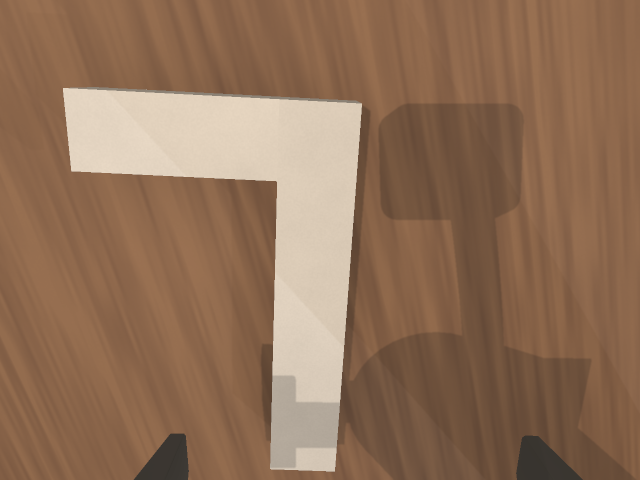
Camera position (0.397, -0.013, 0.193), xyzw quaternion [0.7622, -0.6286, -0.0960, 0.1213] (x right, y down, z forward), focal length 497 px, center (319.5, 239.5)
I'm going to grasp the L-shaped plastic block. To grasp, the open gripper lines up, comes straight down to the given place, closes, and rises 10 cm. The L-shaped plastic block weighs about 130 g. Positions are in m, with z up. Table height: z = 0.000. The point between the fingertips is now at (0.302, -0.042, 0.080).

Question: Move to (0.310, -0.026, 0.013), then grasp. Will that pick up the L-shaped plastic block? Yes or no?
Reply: Yes

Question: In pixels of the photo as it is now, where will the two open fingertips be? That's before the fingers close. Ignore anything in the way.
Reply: (190, 308) and (421, 311)
